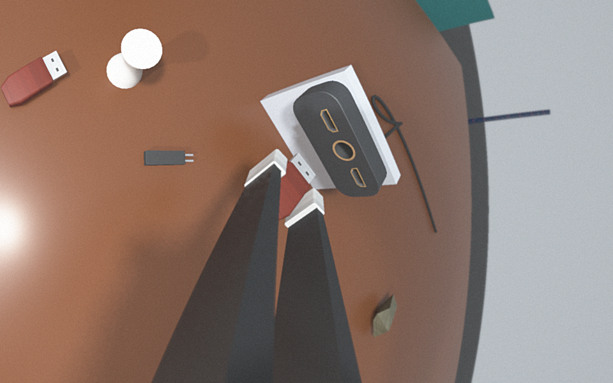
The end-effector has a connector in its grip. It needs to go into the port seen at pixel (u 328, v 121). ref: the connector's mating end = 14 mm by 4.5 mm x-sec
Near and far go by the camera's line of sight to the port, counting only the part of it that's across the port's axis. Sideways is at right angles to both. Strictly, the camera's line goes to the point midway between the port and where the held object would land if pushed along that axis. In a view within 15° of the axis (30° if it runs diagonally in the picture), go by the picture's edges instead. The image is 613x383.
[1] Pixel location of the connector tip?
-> (304, 164)
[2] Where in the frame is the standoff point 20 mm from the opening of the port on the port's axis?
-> (312, 139)
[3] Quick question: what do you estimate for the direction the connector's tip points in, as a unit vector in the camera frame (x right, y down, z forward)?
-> [0.45, -0.62, 0.64]
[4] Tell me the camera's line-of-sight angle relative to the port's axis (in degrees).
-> 42
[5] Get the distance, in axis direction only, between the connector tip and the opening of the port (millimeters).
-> 44.9
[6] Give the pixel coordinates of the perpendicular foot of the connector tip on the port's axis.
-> (289, 166)
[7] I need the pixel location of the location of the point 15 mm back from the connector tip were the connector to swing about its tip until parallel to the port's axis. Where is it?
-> (288, 184)
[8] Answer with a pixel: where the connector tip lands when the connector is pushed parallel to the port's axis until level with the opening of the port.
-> (342, 118)
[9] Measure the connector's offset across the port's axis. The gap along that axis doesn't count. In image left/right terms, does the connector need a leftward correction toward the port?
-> Yes
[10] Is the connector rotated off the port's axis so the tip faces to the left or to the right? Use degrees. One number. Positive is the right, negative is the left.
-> 0
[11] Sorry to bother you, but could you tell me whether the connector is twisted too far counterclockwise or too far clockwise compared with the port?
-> Counterclockwise
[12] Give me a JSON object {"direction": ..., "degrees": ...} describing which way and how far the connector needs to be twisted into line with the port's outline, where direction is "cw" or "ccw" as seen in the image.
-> {"direction": "cw", "degrees": 11}
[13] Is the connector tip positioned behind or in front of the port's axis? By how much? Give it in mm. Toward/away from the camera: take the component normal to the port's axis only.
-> 8.9 mm in front
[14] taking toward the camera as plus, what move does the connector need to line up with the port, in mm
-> -8.9 mm
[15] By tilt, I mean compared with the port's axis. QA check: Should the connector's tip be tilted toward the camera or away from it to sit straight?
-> The tip should be tilted 5° toward the camera.
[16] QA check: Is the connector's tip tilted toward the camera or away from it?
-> The tip is tilted 5° away from the camera.
